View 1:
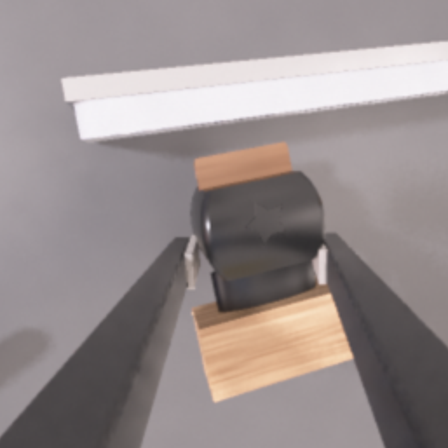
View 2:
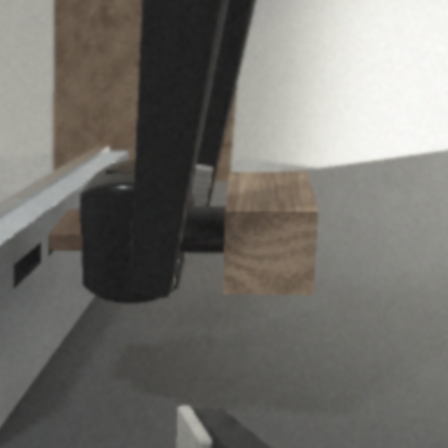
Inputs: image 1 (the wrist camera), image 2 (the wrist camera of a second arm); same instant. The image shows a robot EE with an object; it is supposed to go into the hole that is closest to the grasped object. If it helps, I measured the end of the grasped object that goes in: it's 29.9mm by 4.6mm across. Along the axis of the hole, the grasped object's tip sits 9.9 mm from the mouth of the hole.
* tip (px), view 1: [240, 150]
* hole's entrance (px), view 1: [230, 120]
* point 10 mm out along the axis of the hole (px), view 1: [235, 149]
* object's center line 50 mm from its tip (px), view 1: [269, 301]
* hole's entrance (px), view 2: [28, 264]
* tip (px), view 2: [58, 228]
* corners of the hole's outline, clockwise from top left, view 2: [14, 267], [40, 245], [40, 261], [14, 285]
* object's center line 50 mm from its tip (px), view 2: [231, 228]
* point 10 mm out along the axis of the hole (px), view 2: [59, 266]
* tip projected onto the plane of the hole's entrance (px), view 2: [26, 226]
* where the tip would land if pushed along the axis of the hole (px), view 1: [235, 118]
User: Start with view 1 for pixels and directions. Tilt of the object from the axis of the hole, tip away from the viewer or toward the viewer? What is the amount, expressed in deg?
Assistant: away, 2 degrees
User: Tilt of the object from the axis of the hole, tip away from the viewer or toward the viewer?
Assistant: away
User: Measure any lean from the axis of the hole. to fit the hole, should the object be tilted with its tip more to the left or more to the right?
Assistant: right
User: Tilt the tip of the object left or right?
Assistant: Right
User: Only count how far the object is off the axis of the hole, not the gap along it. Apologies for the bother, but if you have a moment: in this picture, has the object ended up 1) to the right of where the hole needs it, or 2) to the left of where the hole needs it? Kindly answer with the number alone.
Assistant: 1
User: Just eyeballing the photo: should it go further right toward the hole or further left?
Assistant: It should go further left.
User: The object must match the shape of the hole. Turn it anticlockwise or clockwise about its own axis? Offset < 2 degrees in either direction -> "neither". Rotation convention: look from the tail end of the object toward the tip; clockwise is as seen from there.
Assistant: clockwise
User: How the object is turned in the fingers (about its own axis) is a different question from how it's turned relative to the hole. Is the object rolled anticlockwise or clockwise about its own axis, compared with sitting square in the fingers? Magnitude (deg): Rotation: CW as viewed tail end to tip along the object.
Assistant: clockwise, 13 degrees
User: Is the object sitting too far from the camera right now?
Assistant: No
